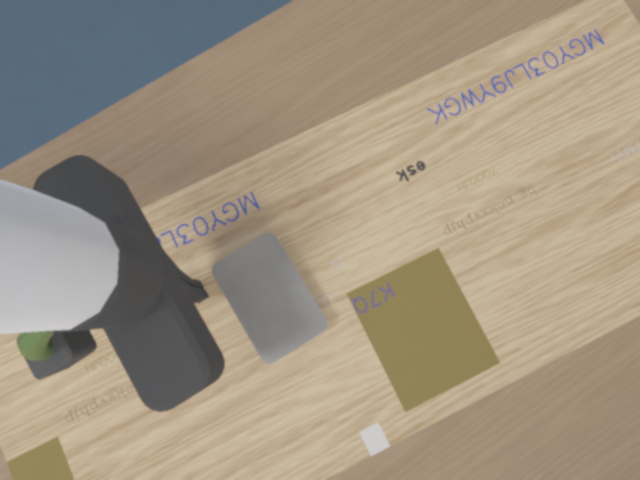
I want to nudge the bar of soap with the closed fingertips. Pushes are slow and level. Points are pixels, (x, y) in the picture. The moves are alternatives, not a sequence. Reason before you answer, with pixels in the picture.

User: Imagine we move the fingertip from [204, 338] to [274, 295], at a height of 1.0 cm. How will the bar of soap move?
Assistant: Center of mass: [270, 297]
The line of the push goes through the center of mass.
That leaves almost no lever to turn it.
Answer: It slides along with almost no turn.

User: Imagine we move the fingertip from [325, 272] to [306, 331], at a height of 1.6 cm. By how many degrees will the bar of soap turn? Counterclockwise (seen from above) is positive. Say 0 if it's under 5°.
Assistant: Center of mass: [270, 297]
Looking along the push, its line passes 3.7 cm left of the center of mass.
Pushing on the left turns it clockwise.
Answer: -24

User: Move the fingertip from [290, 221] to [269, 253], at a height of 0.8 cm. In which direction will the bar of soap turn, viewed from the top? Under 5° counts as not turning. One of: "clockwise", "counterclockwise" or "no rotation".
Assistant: Center of mass: [270, 297]
Looking along the push, its line passes 2.2 cm right of the center of mass.
Pushing on the right turns it counterclockwise.
Answer: counterclockwise

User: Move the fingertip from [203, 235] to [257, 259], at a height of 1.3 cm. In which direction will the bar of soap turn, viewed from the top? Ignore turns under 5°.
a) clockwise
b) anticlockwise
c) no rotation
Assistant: Center of mass: [270, 297]
Looking along the push, its line passes 2.4 cm left of the center of mass.
Pushing on the left turns it clockwise.
Answer: a

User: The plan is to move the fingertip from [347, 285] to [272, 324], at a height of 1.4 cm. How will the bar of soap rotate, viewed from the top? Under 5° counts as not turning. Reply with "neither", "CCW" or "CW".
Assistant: Center of mass: [270, 297]
Looking along the push, its line passes 2.0 cm left of the center of mass.
Pushing on the left turns it clockwise.
Answer: CW

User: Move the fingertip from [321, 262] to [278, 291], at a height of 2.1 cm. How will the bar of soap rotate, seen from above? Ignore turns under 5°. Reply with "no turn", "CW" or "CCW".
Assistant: Center of mass: [270, 297]
The line of the push goes through the center of mass.
That leaves almost no lever to turn it.
Answer: no turn
